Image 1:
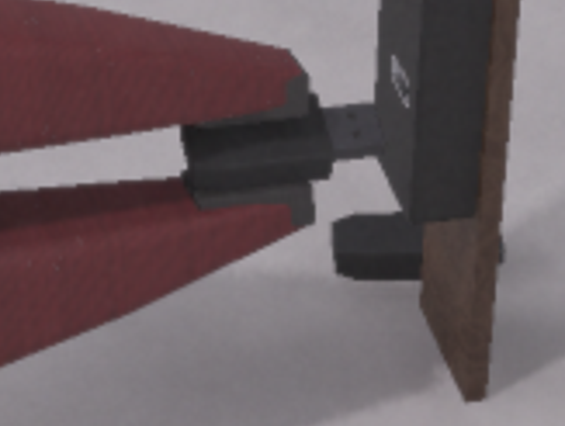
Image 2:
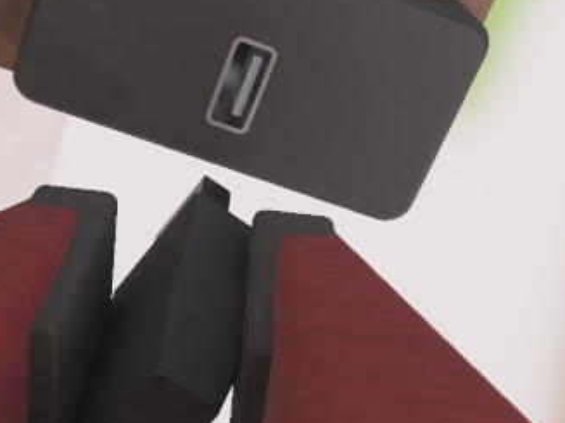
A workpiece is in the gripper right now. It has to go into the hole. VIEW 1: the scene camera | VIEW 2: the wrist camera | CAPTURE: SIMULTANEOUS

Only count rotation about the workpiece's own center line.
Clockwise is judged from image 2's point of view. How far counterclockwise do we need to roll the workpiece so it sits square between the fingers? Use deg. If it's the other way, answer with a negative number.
31
